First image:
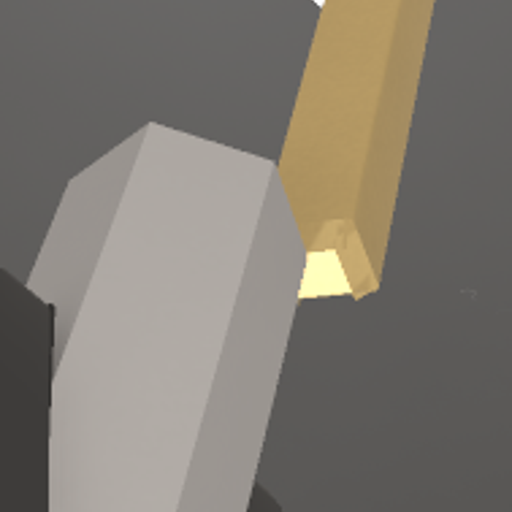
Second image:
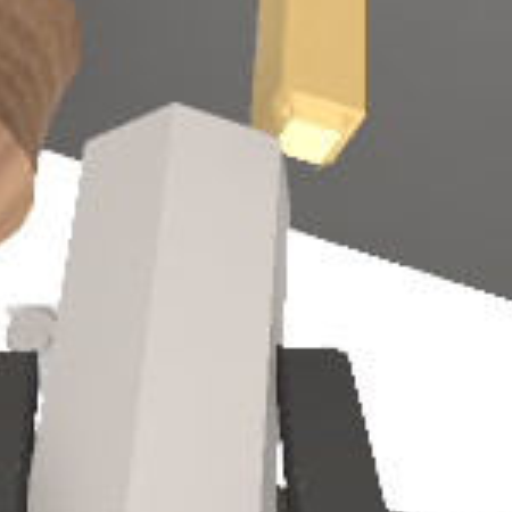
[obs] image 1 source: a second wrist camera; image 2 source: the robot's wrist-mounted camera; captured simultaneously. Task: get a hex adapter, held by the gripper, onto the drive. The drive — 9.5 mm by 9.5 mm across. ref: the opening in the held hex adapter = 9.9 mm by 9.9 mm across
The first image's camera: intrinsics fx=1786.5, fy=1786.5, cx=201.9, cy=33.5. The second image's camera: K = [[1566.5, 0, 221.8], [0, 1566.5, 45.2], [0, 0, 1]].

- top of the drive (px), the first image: (315, 274)
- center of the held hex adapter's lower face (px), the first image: (189, 216)
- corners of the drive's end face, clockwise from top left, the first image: (265, 248), (342, 240), (366, 299), (290, 307)
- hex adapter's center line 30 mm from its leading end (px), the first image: (108, 464)
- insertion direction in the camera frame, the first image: [0.21, -0.59, 0.78]
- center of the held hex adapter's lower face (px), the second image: (189, 173)
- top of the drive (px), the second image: (305, 142)
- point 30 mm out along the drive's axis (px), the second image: (295, 398)
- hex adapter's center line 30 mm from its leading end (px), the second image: (163, 426)
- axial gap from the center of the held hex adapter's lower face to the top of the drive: 0.4 mm
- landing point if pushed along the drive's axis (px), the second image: (190, 170)
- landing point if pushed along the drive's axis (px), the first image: (190, 213)

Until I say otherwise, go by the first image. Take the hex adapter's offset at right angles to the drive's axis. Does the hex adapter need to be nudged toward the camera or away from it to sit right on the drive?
Away from it

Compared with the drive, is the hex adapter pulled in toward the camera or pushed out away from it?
Pulled in

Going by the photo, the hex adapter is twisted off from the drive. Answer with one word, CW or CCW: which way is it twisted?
CW

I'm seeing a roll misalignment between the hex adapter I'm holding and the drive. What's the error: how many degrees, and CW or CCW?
2.5° CW

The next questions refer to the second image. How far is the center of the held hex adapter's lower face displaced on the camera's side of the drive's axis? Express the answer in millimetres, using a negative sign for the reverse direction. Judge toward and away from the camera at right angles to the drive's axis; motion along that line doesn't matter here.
-6.2
